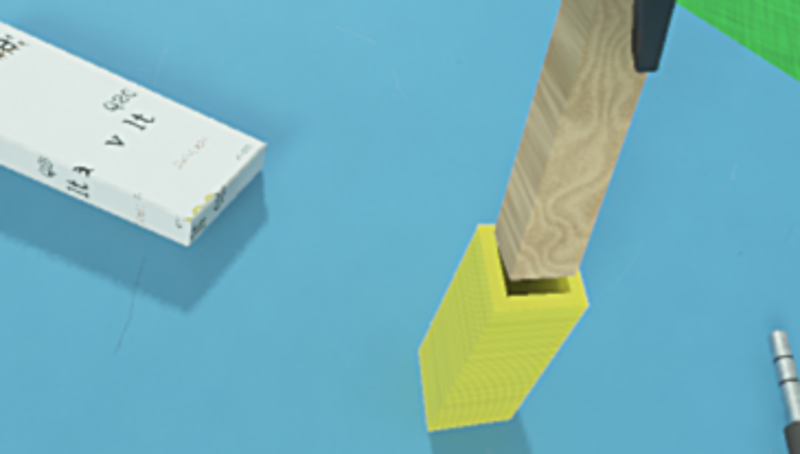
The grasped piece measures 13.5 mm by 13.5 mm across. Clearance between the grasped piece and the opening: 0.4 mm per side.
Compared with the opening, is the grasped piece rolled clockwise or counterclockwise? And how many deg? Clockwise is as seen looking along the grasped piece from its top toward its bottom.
0°
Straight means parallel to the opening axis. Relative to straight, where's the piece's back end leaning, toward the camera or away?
It's leaning away from the camera.
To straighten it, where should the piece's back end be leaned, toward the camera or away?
It should be leaned toward the camera.
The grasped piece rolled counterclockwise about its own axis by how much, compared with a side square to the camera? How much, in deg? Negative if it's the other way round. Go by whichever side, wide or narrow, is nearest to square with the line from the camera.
28
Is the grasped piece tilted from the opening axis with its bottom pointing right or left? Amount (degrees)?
right, 10°
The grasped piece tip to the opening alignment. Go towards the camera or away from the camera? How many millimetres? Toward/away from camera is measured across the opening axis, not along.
away, 4.9 mm
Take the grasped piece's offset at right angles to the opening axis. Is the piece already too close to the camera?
Yes
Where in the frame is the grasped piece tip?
[533, 255]
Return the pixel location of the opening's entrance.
[533, 265]
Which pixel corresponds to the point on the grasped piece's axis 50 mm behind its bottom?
[604, 35]
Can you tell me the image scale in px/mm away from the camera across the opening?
3.8
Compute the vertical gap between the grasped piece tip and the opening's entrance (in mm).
8.9 mm
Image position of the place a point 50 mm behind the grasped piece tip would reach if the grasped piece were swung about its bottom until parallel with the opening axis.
[632, 81]
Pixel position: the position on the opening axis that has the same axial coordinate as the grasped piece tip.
[547, 240]
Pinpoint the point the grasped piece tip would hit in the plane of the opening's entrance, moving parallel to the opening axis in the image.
[519, 279]
